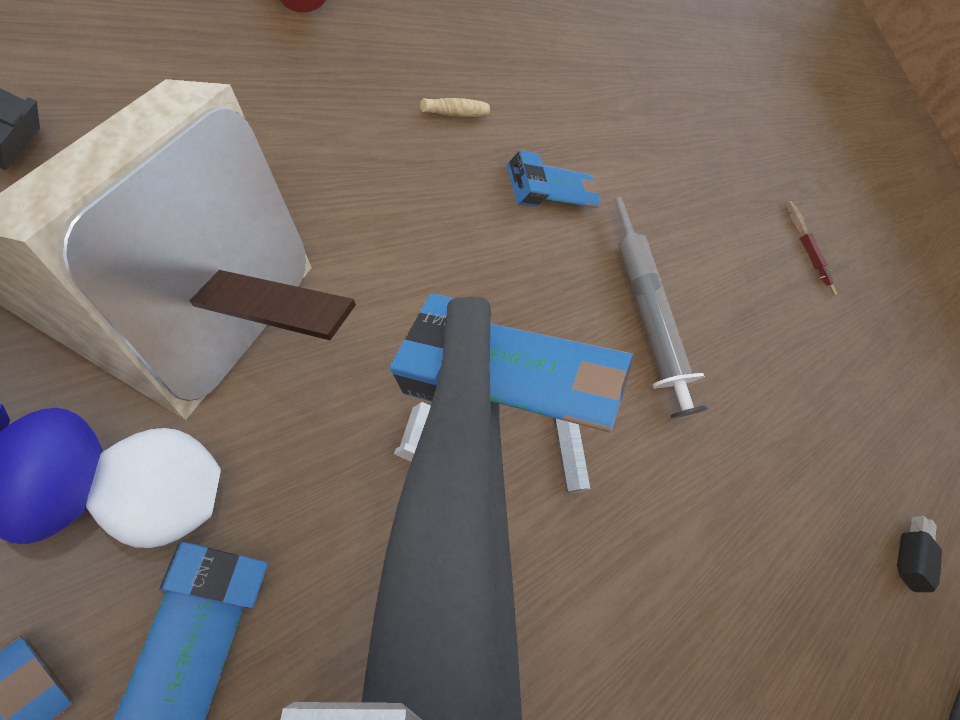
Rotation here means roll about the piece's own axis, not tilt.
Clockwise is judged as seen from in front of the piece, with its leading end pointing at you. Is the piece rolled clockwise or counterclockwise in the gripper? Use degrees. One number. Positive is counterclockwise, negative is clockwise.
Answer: -5
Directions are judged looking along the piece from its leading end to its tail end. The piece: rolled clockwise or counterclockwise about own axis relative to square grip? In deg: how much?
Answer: clockwise, 5 degrees
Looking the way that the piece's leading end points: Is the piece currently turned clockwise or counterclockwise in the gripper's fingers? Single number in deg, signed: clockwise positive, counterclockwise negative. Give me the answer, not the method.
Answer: -5
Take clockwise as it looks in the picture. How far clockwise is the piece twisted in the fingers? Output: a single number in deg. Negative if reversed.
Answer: -5
